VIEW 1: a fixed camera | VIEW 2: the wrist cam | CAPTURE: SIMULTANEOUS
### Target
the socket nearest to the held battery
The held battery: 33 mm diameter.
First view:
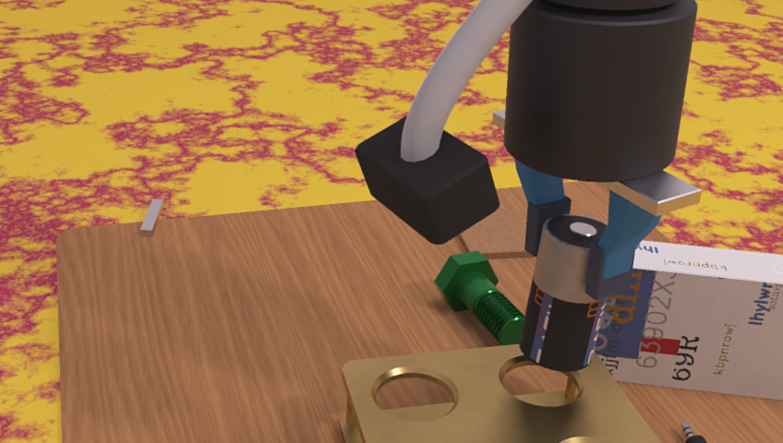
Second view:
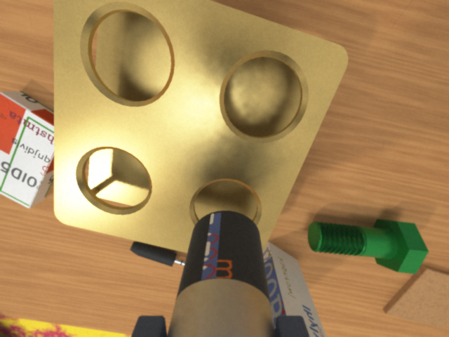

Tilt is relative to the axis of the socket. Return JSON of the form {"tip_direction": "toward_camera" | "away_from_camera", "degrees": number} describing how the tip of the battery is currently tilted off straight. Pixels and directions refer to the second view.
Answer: {"tip_direction": "toward_camera", "degrees": 3}
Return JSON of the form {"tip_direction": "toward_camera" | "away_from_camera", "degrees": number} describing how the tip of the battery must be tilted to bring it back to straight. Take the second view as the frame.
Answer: {"tip_direction": "away_from_camera", "degrees": 3}
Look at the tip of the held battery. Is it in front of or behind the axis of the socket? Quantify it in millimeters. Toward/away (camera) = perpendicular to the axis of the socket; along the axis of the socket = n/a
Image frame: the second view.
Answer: Behind, 6.0 mm
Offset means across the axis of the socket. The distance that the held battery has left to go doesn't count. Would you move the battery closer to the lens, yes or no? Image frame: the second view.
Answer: Yes
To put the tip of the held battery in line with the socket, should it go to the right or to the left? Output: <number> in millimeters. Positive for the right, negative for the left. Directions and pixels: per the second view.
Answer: -0.5
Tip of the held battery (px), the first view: (555, 350)
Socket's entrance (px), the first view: (541, 379)
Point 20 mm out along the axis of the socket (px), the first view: (547, 343)
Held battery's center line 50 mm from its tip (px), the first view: (577, 253)
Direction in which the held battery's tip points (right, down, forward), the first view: [-0.11, 0.89, 0.44]
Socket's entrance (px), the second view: (225, 211)
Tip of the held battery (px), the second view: (225, 237)
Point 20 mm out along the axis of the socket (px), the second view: (224, 236)
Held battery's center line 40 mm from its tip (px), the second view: (222, 326)
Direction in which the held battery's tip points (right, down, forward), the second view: [0.04, -0.42, 0.90]
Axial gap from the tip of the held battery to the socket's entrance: 13.9 mm
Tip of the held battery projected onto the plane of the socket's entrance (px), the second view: (226, 220)
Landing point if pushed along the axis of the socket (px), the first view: (551, 375)
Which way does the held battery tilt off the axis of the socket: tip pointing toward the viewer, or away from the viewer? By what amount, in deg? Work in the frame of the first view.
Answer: Toward, 1°
